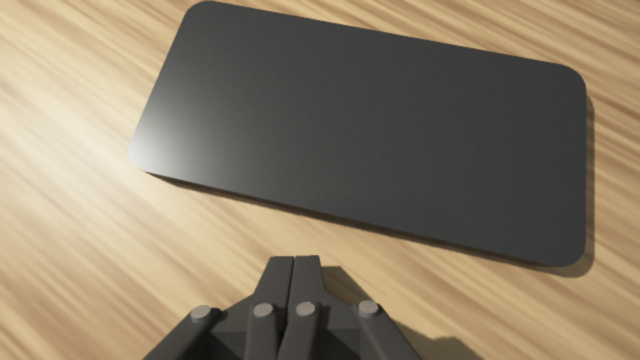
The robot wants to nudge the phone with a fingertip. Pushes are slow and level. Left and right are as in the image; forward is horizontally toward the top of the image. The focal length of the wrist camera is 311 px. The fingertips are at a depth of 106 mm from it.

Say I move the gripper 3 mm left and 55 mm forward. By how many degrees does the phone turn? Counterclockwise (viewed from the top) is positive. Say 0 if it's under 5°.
-22
